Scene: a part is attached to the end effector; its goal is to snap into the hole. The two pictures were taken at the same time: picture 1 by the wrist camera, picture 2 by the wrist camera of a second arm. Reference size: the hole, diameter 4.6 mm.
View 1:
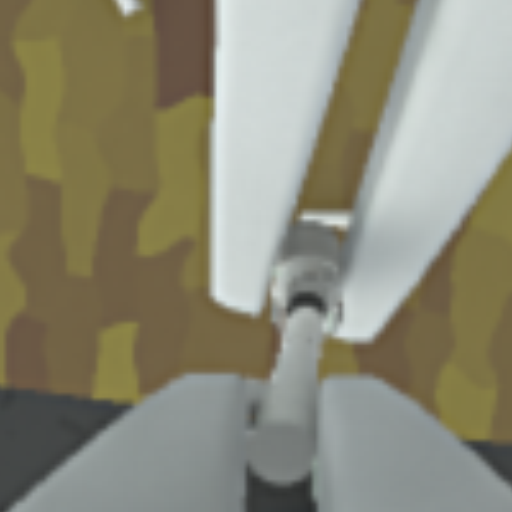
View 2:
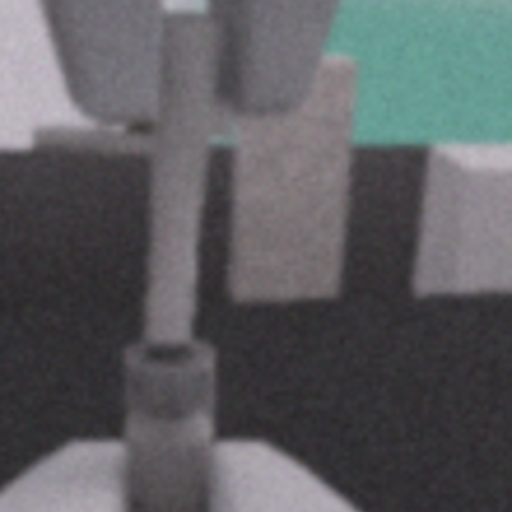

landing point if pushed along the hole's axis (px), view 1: [305, 319]
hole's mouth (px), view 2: [169, 352]
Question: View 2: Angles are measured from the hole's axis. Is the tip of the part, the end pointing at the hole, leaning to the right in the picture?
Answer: No
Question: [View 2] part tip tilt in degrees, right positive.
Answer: -3
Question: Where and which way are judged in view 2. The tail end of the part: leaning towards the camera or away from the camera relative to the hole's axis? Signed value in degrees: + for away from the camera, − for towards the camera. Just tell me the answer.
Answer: +3
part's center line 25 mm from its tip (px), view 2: [184, 69]
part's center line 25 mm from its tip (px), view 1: [285, 427]
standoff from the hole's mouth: 1 mm
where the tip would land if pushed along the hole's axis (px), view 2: [167, 347]
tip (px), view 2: [167, 335]
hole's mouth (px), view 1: [306, 311]
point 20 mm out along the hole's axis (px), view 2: [170, 144]
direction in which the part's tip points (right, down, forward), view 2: [-0.05, 0.94, 0.33]
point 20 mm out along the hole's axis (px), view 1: [304, 383]
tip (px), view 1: [305, 323]
